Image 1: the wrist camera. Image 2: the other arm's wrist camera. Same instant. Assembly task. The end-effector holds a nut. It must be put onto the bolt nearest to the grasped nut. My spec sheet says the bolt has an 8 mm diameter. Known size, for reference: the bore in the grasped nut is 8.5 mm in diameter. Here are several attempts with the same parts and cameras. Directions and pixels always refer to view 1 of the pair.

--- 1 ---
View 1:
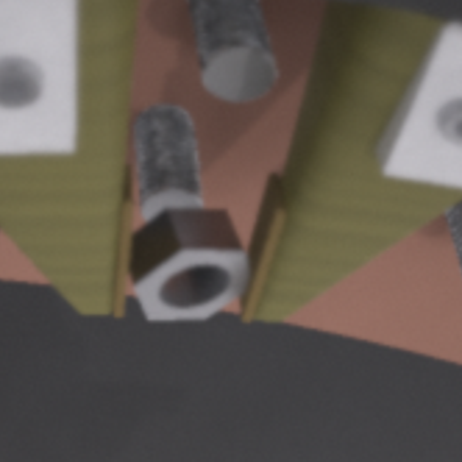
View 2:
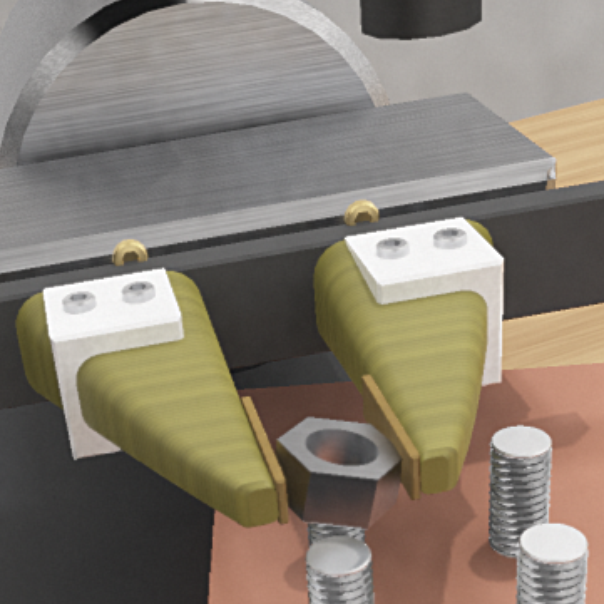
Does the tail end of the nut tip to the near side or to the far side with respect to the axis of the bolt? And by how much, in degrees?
Far side, 2°
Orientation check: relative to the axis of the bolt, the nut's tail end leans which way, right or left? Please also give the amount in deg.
Right, 12°
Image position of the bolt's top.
(172, 210)

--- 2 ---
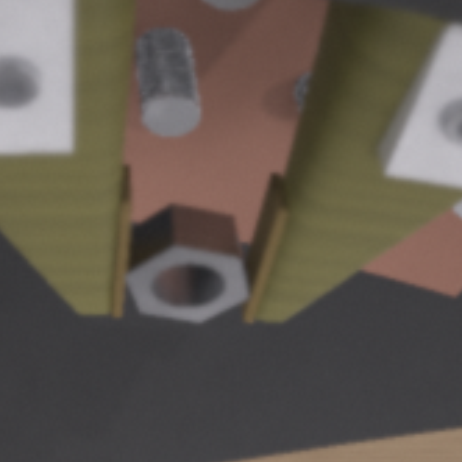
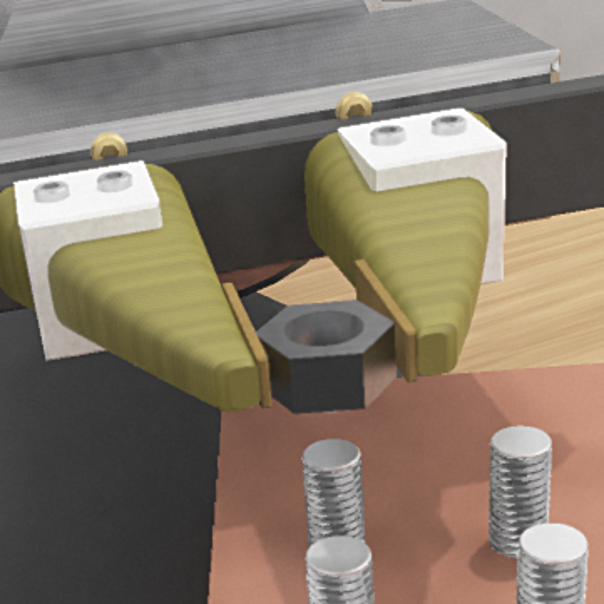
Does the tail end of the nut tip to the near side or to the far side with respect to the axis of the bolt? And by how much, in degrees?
0°
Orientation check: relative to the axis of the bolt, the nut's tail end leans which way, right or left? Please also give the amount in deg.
0°
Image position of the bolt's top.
(171, 117)

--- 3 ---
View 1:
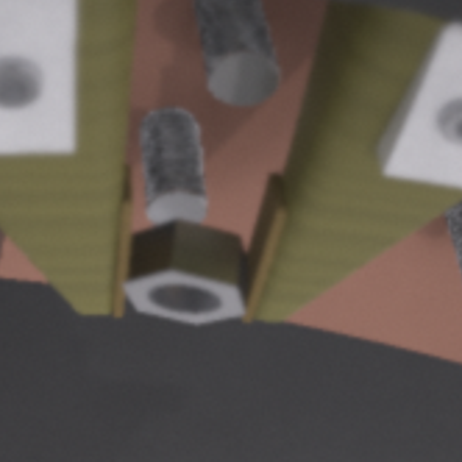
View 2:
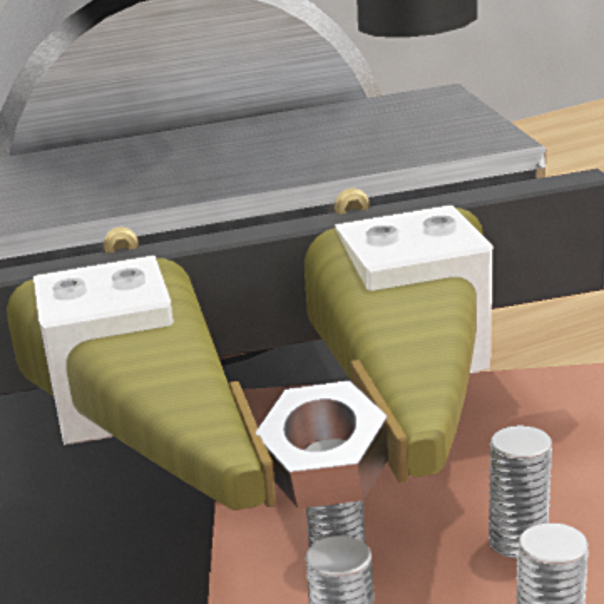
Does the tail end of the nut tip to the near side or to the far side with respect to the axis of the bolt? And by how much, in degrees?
Far side, 13°
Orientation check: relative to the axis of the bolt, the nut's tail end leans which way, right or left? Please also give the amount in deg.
Left, 10°
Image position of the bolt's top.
(177, 211)
